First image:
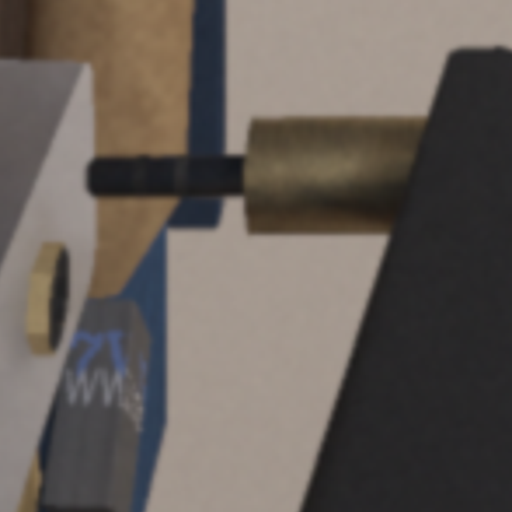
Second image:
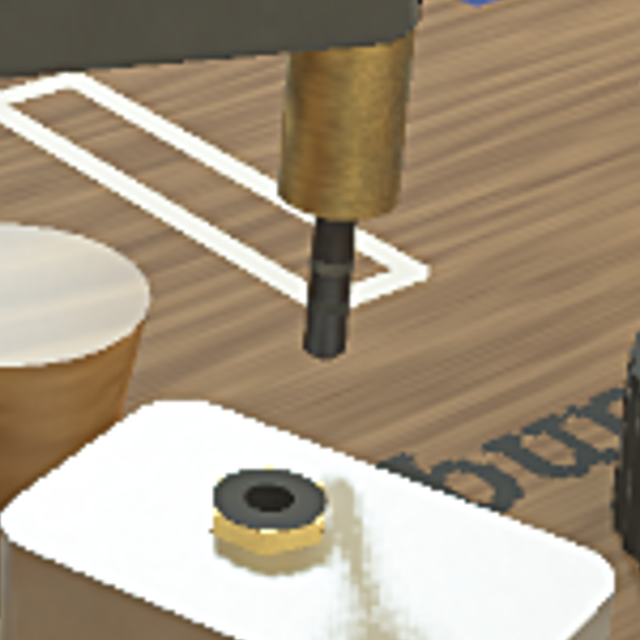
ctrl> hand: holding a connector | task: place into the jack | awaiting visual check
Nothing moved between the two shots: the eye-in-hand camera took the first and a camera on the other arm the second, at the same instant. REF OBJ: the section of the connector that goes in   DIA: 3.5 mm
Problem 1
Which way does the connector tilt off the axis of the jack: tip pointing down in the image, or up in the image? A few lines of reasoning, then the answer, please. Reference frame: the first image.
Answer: Tip at [87, 176]
20 mm back along its center line: [321, 175]
If it were straight, that would be at [321, 183]
The difference has a component of 7.9 px up in the image
At about 12.18 px/mm, that's 7.9 / 12.18 = 0.6 mm
Its tail end leans asin(0.6 / 20) = 2° that way, so its tip points down in the image
Answer: Down
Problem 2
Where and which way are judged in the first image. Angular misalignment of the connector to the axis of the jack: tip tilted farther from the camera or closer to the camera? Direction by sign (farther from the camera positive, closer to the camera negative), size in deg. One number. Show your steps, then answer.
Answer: If it were straight, the connector would be seen about 80° from end-on
It's seen about 78° from end-on
Its tail end leans 80 - 78 = 2° closer to the camera, so its tip points farther from the camera
Answer: 2
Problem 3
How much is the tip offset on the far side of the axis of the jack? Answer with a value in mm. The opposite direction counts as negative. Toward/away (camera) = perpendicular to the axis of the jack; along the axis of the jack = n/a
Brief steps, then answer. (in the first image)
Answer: The first image: tip at [87, 176], jack at [59, 298]
The second image: tip at [323, 353], jack at [268, 498]
Let g be the gap along the axis, d the offset away from the first image's camera, and s the offset downward in the first image
s ≈ -10.2 mm
In the first image it looks 1.4 mm out along the axis: 0.98 g + 0.19 d + 0.01 s = 1.4
In the second image it looks 11.9 mm out along the axis: 0.84 g - 0.48 d - 0.23 s = 11.9
Solving: g = 4.0 mm, d = -12.9 mm
Answer: -12.9
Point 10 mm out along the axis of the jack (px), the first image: [169, 301]
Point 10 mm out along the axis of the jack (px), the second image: [276, 384]
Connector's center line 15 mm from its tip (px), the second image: [338, 183]
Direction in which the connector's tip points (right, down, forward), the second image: [-0.07, 0.94, 0.34]
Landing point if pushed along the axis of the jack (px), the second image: [320, 394]
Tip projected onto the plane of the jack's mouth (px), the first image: [42, 175]
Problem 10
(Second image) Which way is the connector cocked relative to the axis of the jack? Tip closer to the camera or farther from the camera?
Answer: Closer
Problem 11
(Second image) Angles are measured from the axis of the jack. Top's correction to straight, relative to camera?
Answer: 3° toward the camera.
